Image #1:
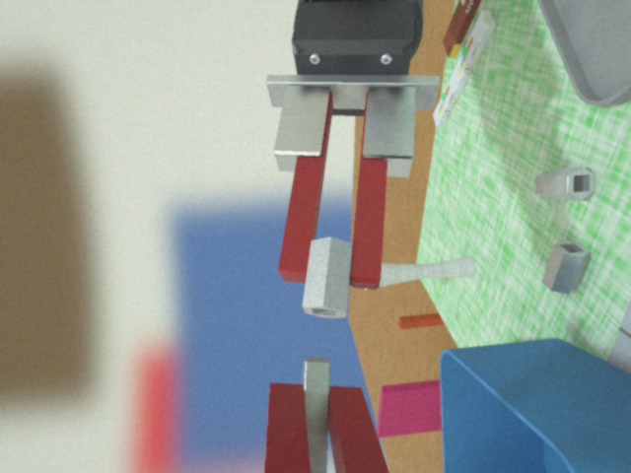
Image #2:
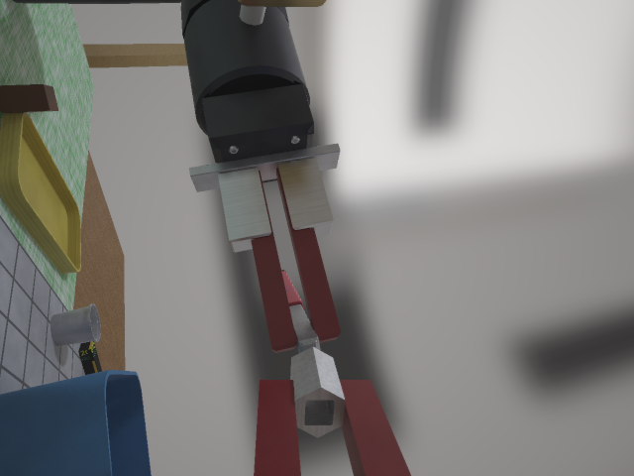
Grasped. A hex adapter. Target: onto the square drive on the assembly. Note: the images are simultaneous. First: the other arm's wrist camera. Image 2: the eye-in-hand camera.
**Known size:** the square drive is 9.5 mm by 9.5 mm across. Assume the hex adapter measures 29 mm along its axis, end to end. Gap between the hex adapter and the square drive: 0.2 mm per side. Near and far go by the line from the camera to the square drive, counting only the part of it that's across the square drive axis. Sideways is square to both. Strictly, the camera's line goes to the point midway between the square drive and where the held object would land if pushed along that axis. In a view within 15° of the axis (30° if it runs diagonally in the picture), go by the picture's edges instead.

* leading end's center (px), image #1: [324, 312]
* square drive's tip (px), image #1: [316, 357]
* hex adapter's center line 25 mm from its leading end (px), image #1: [331, 254]
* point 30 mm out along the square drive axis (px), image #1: [320, 280]
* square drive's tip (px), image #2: [310, 350]
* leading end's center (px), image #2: [311, 368]
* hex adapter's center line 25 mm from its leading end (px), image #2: [318, 406]
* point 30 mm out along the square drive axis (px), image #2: [323, 380]
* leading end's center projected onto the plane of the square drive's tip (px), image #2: [305, 352]
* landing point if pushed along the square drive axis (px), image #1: [323, 357]
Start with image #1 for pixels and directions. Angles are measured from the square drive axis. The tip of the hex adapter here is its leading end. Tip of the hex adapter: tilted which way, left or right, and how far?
4° to the left
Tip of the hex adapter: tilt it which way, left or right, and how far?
4° to the right
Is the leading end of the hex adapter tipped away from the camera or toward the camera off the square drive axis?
toward
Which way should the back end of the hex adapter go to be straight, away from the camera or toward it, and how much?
Toward the camera, 7 degrees.
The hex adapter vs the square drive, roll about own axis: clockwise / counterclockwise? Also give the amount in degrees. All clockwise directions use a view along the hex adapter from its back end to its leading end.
clockwise, 12 degrees
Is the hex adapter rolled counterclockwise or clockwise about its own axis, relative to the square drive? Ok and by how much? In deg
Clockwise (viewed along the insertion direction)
clockwise, 12 degrees
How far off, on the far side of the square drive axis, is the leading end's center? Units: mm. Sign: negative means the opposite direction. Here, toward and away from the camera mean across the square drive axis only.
+0.6
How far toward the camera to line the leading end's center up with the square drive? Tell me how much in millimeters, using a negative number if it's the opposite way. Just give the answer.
+0.6
